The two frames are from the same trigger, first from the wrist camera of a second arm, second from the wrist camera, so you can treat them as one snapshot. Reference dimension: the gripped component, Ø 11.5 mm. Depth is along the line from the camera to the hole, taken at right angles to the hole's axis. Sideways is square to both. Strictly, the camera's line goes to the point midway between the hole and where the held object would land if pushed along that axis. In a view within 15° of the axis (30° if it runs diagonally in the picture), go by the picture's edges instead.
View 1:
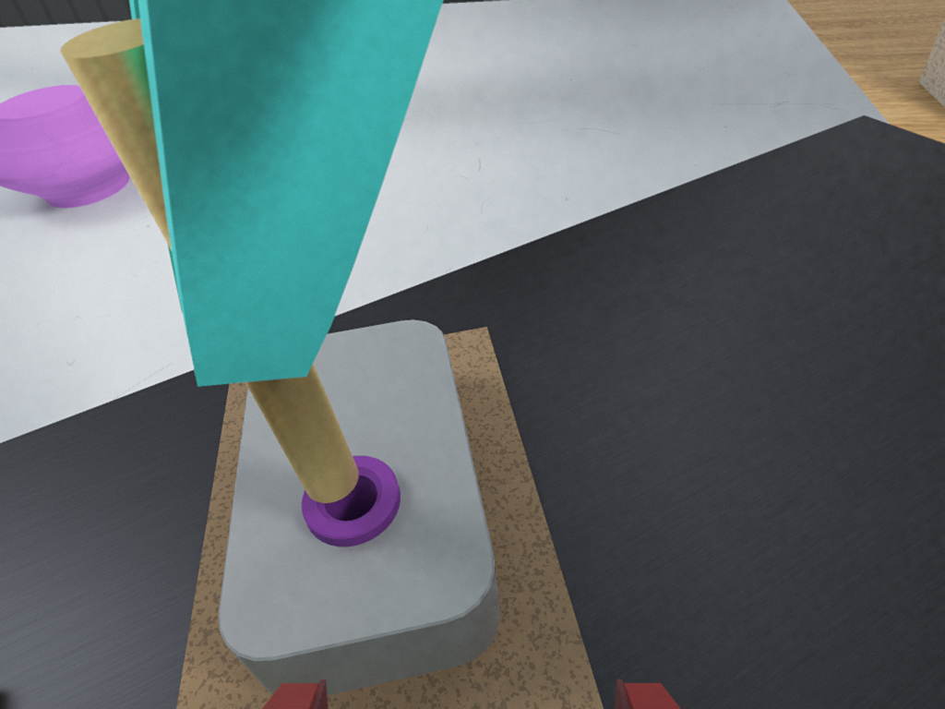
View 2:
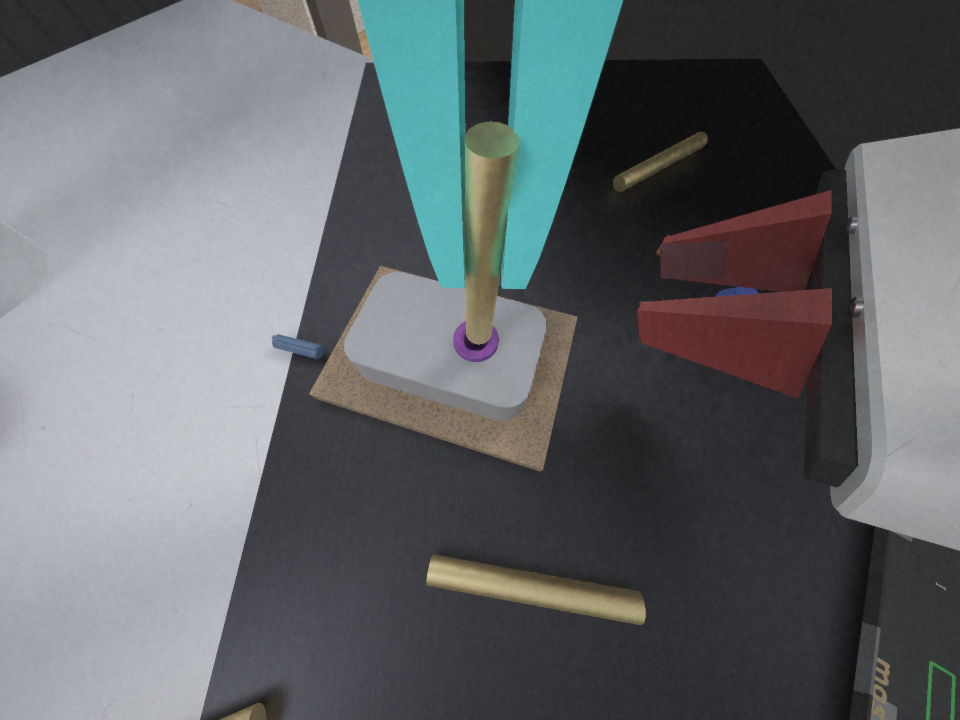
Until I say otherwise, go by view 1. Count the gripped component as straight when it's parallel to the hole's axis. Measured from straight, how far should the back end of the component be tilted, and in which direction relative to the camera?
2°, away from the camera
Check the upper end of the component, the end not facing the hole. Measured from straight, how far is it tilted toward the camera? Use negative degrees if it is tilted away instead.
2°
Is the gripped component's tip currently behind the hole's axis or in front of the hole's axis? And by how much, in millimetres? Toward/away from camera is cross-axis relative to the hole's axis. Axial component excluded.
1 mm in front
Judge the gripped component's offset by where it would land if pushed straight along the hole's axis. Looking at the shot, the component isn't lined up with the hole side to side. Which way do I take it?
Right
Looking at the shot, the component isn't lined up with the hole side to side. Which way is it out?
Left
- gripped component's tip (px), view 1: (331, 478)
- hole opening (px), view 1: (349, 493)
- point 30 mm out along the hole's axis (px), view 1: (315, 405)
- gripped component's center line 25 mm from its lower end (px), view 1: (295, 404)
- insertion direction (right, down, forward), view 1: [0.08, 0.73, 0.68]
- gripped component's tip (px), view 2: (478, 332)
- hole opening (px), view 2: (475, 338)
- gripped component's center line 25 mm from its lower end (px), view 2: (480, 302)
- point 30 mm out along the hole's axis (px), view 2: (475, 301)
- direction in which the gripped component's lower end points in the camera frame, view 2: [-0.02, 0.39, 0.92]
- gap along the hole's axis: 9 mm
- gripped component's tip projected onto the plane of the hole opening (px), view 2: (478, 342)
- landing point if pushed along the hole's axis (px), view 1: (341, 502)
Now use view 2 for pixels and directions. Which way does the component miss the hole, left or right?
right
